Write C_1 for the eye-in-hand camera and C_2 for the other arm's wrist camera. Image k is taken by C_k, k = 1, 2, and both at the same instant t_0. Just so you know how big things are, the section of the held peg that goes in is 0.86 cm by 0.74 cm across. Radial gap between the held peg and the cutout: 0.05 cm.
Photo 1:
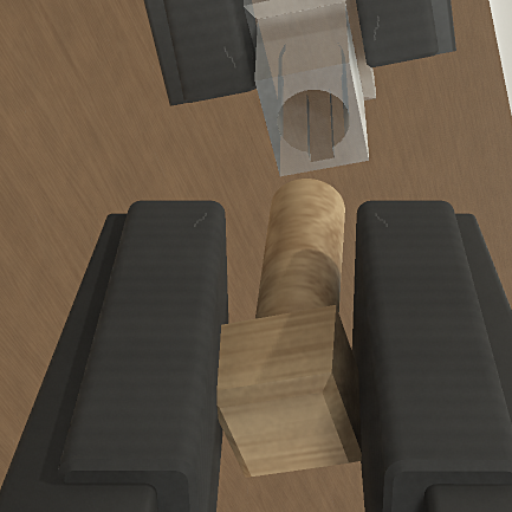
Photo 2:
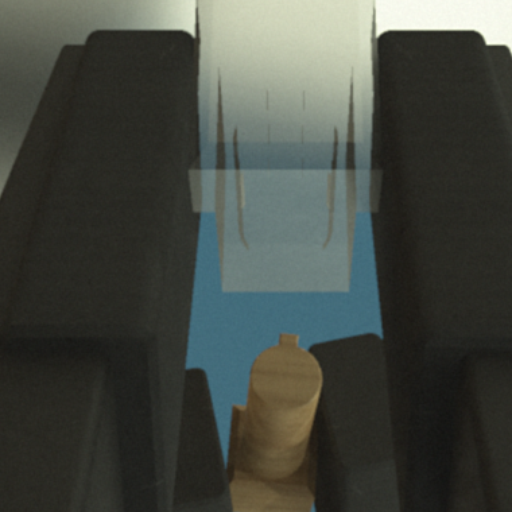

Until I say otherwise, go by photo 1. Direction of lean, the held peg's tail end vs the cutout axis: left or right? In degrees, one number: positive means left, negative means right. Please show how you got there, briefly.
Leading end at (307, 208)
30 mm back along its center line: (286, 429)
If it were straight, that would be at (311, 425)
The difference has a component of 25.6 px left
At about 12.41 px/mm, that's 25.6 / 12.41 = 2.1 mm
Its tail end leans asin(2.1 / 30) = 4° that way, so its leading end points right
Answer: +4
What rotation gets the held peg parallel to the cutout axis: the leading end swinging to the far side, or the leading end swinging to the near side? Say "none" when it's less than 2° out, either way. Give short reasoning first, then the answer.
If it were straight, the held peg would be seen about 35° from end-on
It's seen about 36° from end-on
Its tail end leans 36 - 35 = 1° to the far side, so its leading end points to the near side
Answer: none
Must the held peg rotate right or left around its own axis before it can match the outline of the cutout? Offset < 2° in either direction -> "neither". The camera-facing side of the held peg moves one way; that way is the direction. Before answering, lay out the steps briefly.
Across its leading end, its midline runs from (272, 215) to (343, 201)
Matched to the cutout, that would run from (272, 213) to (344, 203)
So it's rolled about 4° left
Answer: Right
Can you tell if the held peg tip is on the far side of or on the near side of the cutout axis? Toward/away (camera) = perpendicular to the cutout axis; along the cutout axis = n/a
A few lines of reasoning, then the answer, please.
Photo 1: leading end at (307, 208), cutout at (313, 121)
Photo 2: leading end at (285, 376), cutout at (285, 224)
Let g be the gap along the axis, d the offset away from photo 1's camera, and s the offset to the right in photo 1
s ≈ -0.8 mm
In photo 1 it looks 8.5 mm out along the axis: 0.52 g + 0.85 d = 8.5
In photo 2 it looks 15.6 mm out along the axis: 0.49 g - 0.86 d - 0.16 s = 15.6
Solving: g = 23.7 mm, d = -4.5 mm
Answer: Near side
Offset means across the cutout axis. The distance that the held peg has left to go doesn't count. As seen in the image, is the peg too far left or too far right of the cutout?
Too far left
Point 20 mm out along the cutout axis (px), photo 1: (316, 222)
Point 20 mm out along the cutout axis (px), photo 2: (285, 320)
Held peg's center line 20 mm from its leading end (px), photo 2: (273, 445)
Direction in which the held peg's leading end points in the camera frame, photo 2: [0.07, -0.53, -0.85]
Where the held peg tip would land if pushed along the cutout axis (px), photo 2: (286, 270)
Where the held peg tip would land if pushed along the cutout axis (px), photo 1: (305, 87)
